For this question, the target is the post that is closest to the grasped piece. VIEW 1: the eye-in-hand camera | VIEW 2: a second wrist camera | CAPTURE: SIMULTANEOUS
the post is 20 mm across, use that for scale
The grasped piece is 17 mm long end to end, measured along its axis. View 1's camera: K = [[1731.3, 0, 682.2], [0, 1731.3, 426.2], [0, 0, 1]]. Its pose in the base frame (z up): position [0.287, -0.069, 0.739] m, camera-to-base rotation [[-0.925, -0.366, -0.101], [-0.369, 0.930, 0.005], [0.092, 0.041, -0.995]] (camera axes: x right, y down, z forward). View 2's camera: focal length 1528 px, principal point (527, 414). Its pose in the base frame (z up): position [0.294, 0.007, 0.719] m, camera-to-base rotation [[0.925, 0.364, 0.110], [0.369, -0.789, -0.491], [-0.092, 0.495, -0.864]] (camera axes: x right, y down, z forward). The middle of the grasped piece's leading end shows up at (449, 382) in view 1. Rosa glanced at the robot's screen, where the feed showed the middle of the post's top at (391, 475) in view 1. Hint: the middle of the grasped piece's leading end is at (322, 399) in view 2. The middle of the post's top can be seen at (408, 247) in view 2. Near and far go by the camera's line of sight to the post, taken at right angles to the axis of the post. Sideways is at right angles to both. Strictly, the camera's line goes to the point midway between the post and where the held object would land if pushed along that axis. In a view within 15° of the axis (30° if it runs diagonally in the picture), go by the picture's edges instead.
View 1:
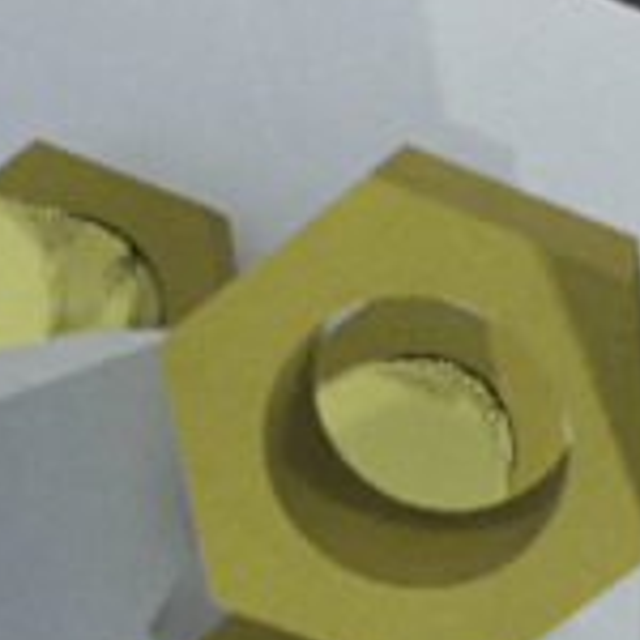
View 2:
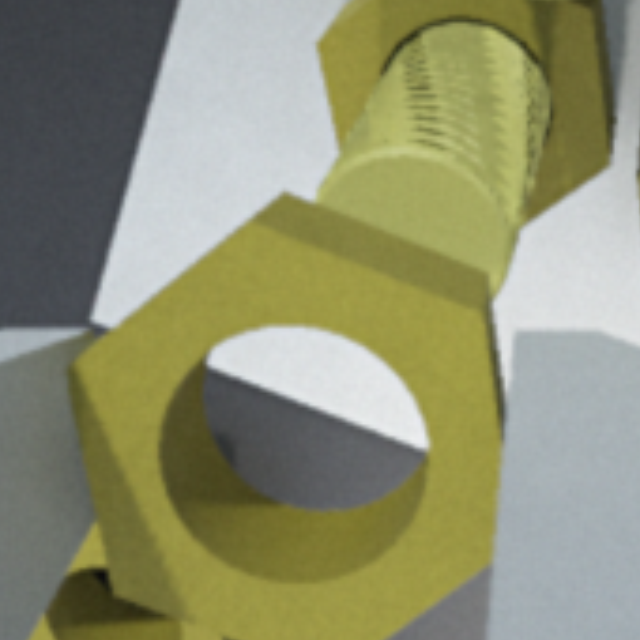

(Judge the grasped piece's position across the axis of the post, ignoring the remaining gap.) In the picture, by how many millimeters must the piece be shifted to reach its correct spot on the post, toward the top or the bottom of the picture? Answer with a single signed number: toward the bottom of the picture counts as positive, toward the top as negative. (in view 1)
+8.1 mm

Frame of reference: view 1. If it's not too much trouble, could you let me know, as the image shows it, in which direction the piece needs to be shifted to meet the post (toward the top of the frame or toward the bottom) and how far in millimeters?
Toward the bottom of the frame, 8.1 mm

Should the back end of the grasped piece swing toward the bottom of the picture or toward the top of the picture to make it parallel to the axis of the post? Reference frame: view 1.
up

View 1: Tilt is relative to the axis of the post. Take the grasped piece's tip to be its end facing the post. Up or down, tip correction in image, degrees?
Down 14°
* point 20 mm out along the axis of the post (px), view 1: (371, 493)
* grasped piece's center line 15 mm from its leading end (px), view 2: (297, 450)
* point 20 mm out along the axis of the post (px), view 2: (369, 346)
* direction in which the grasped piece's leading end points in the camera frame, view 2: [0.00, -0.28, 0.96]
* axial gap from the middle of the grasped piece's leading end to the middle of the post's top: 14.9 mm
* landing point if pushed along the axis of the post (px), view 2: (354, 323)
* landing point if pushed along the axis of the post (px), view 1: (456, 379)
